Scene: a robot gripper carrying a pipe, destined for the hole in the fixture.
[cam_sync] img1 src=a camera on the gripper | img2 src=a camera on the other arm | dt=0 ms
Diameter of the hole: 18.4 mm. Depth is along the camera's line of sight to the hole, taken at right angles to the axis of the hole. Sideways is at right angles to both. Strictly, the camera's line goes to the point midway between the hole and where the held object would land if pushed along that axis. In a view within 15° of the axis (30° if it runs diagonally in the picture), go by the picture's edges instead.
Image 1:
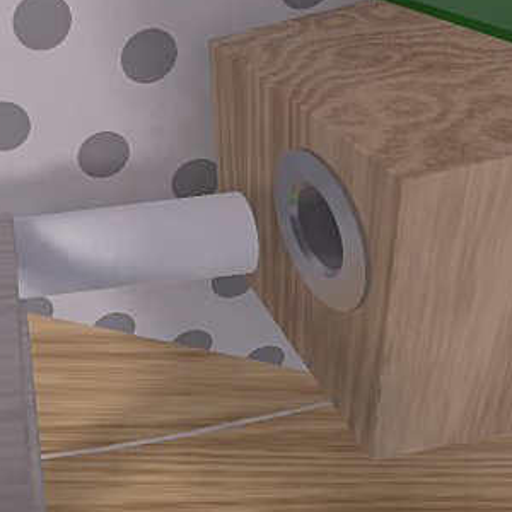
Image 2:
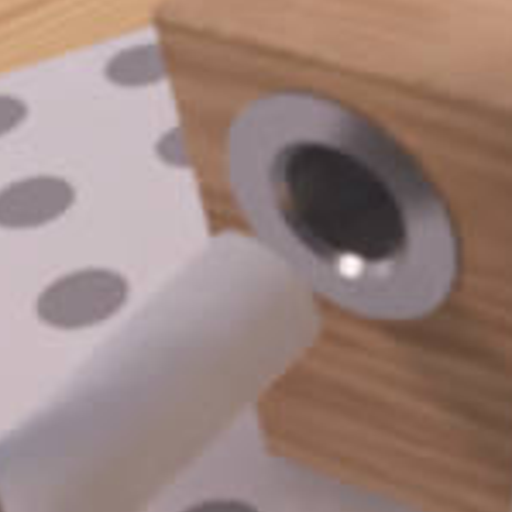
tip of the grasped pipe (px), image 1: [242, 231]
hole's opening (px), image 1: [313, 228]
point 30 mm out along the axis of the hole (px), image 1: [174, 261]
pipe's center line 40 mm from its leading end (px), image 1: [58, 253]
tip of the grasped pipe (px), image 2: [265, 288]
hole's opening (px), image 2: [338, 211]
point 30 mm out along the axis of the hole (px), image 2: [192, 358]
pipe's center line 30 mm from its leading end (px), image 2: [94, 453]
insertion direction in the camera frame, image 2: [0.46, -0.59, 0.66]
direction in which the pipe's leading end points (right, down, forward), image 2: [0.54, -0.62, 0.58]
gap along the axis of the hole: 14.2 mm
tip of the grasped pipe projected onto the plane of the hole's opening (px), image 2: [330, 222]
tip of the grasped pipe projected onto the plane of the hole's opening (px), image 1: [307, 216]

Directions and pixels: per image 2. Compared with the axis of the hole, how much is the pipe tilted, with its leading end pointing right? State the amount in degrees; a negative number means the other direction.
1

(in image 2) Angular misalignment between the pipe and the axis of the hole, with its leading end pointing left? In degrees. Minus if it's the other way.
-1

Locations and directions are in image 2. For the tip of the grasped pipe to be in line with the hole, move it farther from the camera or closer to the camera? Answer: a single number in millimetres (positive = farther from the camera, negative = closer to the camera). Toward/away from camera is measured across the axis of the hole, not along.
-2.9

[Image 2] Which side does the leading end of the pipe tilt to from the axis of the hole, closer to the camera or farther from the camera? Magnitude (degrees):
closer, 7 degrees

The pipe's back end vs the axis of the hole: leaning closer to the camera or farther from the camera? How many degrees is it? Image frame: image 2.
farther, 7 degrees

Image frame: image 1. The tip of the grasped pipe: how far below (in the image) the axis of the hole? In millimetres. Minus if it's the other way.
-2.8

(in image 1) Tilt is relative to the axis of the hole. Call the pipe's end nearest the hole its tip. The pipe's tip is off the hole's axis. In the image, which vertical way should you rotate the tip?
Up

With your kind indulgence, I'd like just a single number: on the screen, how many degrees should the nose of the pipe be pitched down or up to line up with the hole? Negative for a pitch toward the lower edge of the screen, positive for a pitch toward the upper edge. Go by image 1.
+7°

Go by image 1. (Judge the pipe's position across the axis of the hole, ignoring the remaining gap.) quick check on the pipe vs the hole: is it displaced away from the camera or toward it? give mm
away from the camera, 0.7 mm

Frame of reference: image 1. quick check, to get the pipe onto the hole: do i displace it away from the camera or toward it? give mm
toward the camera, 0.7 mm
